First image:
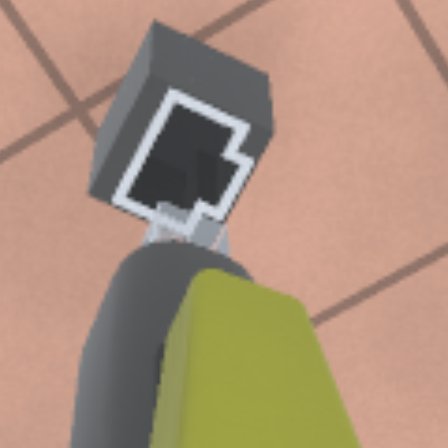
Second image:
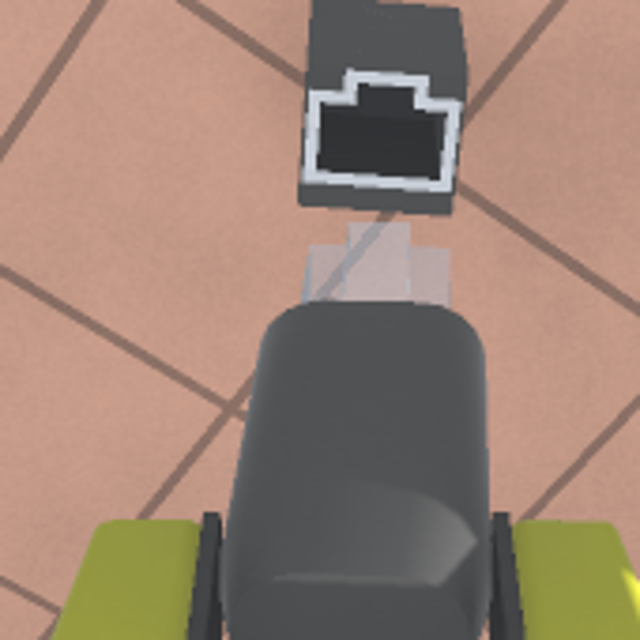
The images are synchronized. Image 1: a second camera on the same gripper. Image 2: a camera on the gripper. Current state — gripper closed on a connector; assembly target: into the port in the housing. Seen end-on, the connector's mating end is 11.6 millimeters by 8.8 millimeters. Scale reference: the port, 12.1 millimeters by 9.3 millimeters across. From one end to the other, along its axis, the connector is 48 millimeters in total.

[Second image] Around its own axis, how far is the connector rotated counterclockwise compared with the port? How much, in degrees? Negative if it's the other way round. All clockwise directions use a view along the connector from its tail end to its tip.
+5

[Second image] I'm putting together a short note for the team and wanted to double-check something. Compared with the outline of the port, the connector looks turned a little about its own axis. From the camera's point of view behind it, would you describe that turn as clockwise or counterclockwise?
Counterclockwise

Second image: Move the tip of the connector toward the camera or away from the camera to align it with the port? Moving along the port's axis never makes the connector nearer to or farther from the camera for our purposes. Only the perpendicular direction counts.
toward

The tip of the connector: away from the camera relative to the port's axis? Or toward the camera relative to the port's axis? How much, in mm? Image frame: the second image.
0.8 mm away

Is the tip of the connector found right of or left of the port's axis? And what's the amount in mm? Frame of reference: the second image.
0.4 mm left

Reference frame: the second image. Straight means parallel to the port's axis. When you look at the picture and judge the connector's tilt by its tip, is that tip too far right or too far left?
The tip is too far right.

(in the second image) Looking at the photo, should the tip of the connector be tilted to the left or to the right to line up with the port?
To the left.
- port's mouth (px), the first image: (180, 163)
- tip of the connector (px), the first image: (170, 266)
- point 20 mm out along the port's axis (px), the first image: (177, 240)
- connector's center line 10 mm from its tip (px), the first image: (169, 310)
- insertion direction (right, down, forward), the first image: [0.02, -0.40, 0.92]
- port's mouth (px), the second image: (381, 141)
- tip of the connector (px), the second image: (379, 280)
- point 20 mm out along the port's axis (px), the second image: (383, 233)
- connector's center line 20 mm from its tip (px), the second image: (369, 405)
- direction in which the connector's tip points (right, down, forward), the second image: [0.05, -0.55, 0.84]
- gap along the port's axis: 27.3 mm
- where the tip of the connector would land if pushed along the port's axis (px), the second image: (377, 149)
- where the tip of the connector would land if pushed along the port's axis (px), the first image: (174, 158)

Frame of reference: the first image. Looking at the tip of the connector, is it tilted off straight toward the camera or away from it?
Away

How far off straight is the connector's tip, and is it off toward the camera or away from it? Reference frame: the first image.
3°, away from the camera
